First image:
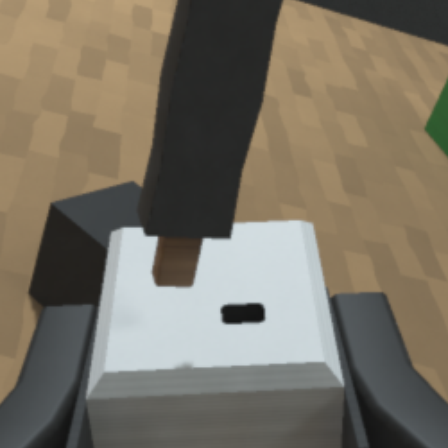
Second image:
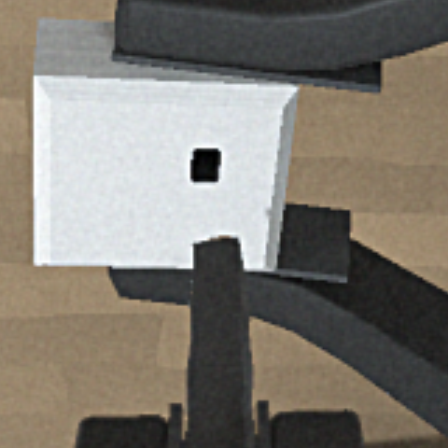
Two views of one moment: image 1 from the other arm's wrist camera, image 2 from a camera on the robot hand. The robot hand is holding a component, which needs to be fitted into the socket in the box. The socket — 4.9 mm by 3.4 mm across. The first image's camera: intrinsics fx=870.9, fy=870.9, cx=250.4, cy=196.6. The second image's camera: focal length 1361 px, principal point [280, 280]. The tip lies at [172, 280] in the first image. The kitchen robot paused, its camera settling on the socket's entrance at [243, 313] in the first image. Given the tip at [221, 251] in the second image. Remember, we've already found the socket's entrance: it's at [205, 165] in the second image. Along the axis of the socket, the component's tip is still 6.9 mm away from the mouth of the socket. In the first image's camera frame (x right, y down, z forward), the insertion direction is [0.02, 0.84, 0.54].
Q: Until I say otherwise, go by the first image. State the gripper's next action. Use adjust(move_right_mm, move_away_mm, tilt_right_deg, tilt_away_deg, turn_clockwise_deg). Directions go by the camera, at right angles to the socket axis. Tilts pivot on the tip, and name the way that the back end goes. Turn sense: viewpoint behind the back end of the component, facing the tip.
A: adjust(7.6, 1.9, -13, -4, 13)
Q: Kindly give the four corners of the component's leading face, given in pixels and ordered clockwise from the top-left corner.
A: [150, 272], [188, 273], [194, 287], [155, 287]
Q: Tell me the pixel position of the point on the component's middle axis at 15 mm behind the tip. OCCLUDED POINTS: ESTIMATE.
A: [197, 156]
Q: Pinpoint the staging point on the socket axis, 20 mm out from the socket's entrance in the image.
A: [238, 162]
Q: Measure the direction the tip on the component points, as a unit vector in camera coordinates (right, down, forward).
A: [-0.21, 0.87, 0.45]
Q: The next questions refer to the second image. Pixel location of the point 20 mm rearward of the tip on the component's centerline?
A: [221, 326]
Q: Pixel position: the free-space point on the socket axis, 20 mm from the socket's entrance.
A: [216, 267]
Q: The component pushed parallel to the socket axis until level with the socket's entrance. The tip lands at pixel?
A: [218, 218]
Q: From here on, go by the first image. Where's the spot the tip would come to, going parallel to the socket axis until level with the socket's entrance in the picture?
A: [176, 328]
